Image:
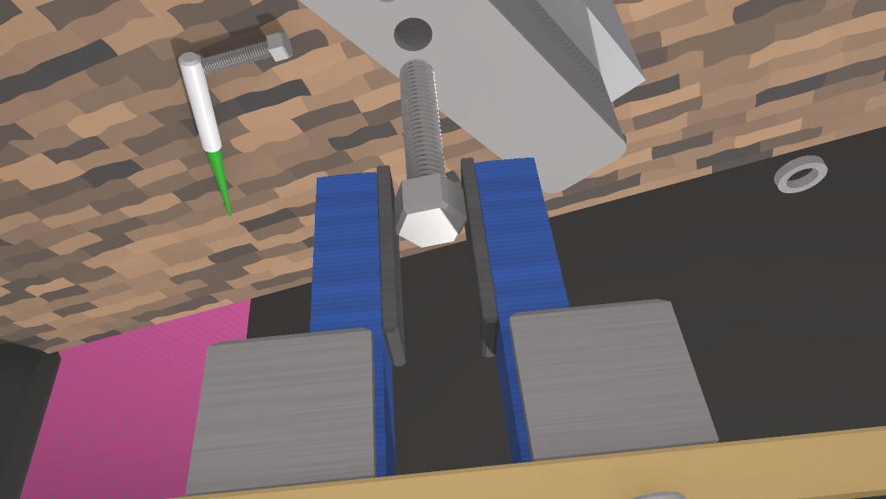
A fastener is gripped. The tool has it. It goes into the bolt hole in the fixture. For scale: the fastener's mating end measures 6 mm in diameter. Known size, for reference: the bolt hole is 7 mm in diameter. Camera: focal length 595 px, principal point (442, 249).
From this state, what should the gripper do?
It's lined up and straight, so push it straight in.

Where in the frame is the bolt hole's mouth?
(413, 34)

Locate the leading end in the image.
(416, 72)

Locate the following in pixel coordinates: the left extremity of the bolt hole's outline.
(393, 36)

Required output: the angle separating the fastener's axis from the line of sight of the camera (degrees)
38.7 deg

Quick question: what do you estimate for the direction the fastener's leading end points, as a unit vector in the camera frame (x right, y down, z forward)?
[-0.09, -0.82, 0.57]

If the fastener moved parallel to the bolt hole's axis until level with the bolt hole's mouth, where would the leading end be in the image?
(413, 35)
